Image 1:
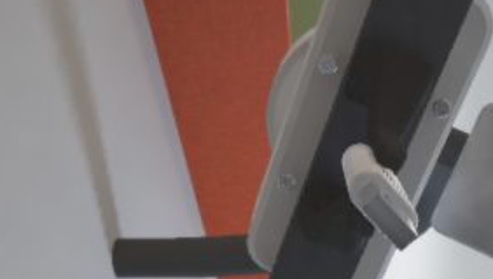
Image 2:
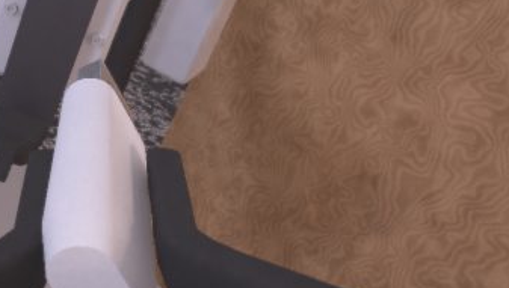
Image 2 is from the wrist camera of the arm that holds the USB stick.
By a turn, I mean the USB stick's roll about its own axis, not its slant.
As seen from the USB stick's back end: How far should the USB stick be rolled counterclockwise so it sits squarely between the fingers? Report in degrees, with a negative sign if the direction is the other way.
-27
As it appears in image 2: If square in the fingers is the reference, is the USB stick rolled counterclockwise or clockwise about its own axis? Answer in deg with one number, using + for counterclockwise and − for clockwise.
27
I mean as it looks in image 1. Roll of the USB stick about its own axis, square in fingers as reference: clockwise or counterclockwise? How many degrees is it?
Clockwise, 27°
